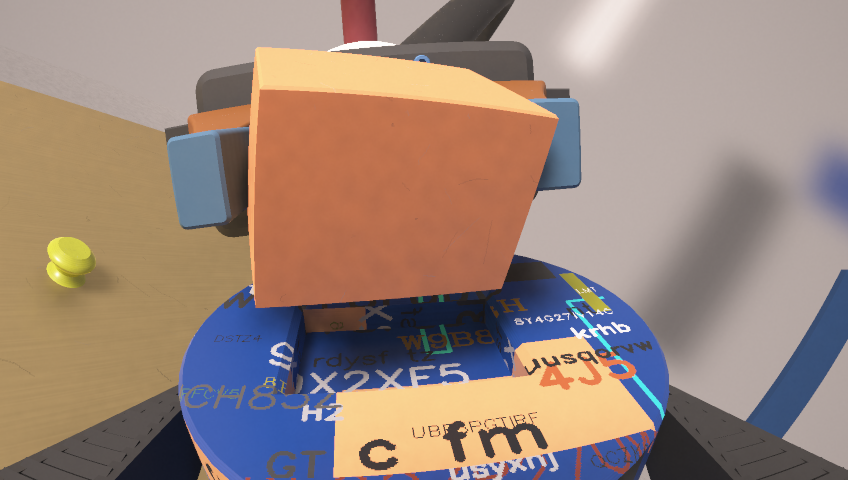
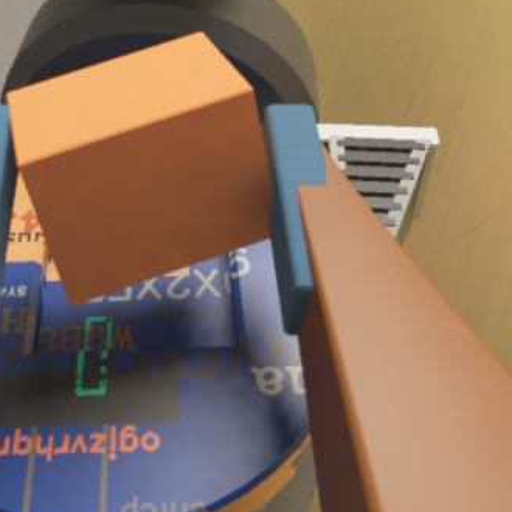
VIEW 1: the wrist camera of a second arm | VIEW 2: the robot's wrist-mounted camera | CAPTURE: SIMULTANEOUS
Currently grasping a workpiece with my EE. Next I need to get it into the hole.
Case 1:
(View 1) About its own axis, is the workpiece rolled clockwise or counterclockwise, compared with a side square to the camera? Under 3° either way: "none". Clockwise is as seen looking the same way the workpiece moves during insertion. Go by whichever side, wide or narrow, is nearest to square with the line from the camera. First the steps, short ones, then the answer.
Across its leading end, its midline runs from (250, 251) to (464, 244)
Square to the camera, that would run from (254, 230) to (474, 264)
So it's rolled about 20° counterclockwise
=> counterclockwise

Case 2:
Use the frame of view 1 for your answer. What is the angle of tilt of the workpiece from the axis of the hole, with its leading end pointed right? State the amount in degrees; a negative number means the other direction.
-10

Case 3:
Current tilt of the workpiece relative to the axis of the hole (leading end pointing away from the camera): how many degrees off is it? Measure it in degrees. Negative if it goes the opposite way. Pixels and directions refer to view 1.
12

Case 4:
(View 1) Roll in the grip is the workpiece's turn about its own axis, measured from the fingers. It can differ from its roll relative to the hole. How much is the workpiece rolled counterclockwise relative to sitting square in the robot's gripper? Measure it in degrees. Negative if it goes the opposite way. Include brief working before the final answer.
Across its leading end, its midline runs from (250, 251) to (464, 244)
Square in the fingers, that would run from (251, 237) to (472, 257)
So it's rolled about 13° counterclockwise
=> 13

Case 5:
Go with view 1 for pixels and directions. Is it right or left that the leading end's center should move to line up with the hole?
right

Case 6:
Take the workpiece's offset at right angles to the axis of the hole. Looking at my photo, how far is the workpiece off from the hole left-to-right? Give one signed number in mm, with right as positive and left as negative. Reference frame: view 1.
-4.9 mm

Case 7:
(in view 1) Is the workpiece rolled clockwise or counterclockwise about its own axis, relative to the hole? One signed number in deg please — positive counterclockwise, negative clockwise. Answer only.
15
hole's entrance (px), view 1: (400, 334)
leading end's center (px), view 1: (364, 247)
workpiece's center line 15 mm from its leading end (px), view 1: (380, 151)
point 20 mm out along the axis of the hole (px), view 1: (397, 213)
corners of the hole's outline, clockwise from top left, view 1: (302, 303), (485, 293), (530, 370), (282, 388)
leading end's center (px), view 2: (158, 227)
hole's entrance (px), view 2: (134, 281)
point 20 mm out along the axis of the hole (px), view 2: (125, 205)
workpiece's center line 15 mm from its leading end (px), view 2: (136, 151)
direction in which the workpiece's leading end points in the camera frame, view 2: [0.24, 0.85, 0.47]
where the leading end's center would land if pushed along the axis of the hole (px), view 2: (162, 282)
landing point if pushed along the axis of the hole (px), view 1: (370, 335)

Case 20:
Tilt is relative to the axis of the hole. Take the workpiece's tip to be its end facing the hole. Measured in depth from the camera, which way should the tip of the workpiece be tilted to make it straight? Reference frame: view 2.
Away from the camera

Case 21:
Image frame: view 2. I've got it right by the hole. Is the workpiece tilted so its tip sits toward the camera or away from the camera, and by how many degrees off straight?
Tip toward the camera, 13°
